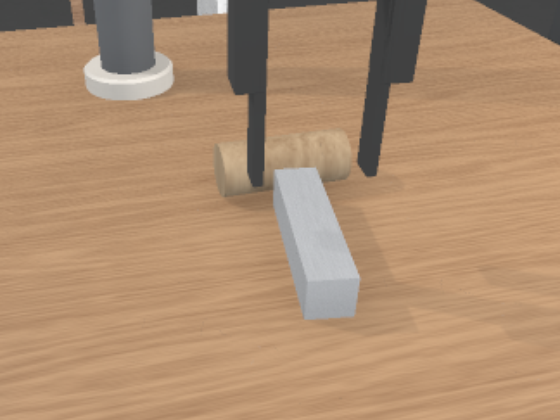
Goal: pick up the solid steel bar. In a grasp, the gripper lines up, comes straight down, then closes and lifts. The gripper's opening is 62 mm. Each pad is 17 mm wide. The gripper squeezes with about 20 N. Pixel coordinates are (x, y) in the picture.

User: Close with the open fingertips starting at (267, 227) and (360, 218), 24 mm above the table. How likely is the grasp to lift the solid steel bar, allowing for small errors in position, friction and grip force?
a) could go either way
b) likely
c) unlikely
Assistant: b
